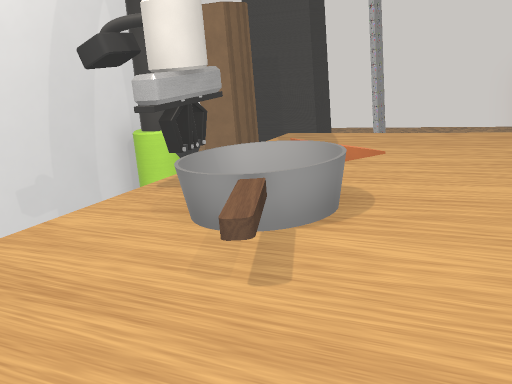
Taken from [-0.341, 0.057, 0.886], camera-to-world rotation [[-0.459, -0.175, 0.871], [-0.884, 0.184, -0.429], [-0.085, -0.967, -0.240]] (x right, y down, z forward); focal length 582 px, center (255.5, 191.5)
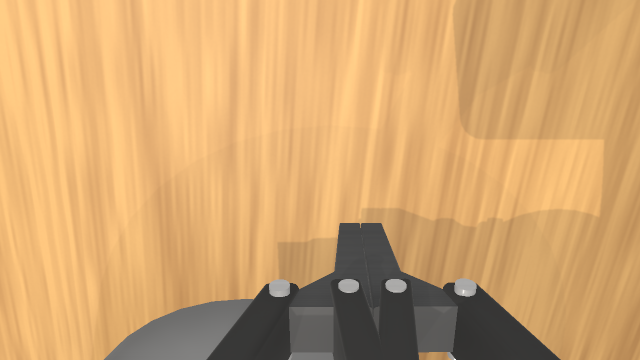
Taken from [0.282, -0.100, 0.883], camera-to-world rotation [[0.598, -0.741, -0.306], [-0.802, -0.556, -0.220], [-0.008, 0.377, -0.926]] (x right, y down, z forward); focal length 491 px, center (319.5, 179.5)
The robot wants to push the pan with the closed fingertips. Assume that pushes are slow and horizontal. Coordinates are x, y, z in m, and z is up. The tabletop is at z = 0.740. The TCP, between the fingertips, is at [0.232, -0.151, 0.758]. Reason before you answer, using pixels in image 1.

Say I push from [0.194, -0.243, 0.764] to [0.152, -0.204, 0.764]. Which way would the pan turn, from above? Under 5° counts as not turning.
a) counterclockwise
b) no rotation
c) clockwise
Center of mass: [262, 192]
Path: [283, 163] to [270, 176]
Looking along the push, its line passes 0.002 m right of the center of mass.
That leaves almost no lever to turn it.
Answer: b
